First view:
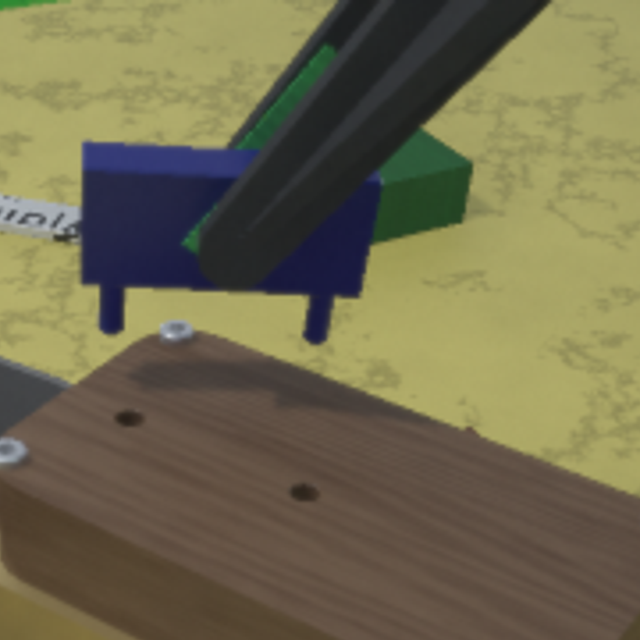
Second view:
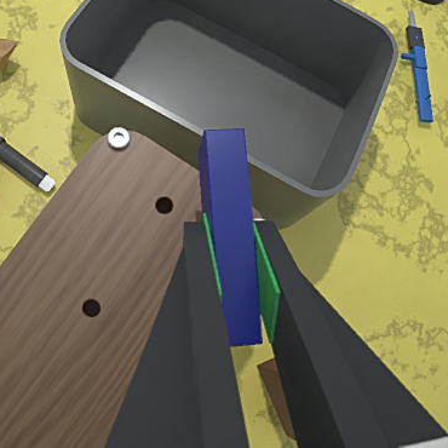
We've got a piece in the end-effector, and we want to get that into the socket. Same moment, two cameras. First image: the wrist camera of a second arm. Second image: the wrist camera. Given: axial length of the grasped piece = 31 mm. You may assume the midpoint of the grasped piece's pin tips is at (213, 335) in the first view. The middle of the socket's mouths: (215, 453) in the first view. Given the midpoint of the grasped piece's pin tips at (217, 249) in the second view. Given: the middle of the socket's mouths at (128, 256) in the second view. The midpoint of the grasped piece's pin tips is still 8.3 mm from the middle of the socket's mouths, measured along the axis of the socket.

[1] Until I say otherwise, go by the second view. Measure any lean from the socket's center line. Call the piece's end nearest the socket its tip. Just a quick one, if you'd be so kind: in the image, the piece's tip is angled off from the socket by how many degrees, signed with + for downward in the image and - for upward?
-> -3°
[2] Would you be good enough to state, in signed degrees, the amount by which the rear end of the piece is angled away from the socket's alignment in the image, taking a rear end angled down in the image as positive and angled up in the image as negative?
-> +3°
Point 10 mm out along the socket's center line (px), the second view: (128, 251)
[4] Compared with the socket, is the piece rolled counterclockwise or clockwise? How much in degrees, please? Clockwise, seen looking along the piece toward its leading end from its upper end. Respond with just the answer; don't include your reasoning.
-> 37 degrees counterclockwise
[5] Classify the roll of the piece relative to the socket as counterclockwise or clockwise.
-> Counterclockwise
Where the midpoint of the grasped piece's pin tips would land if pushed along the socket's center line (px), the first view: (211, 377)
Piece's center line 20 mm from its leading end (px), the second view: (227, 240)
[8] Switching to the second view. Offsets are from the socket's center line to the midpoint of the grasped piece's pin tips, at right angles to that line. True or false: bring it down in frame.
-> True
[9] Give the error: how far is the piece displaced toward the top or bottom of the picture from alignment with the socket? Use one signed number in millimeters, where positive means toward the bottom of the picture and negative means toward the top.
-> -0.9 mm
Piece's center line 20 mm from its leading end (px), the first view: (224, 226)
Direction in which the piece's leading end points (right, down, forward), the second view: [0.00, 0.34, 0.94]
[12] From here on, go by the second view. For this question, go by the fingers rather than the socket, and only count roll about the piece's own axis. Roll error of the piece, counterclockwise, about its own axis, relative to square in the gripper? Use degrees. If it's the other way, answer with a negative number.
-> 3
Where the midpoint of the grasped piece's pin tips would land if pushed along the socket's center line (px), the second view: (212, 253)
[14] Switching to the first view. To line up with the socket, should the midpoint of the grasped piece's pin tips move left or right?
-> Right
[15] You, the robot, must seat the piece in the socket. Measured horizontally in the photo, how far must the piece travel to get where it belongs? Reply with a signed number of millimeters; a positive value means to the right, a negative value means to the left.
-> +1.5 mm
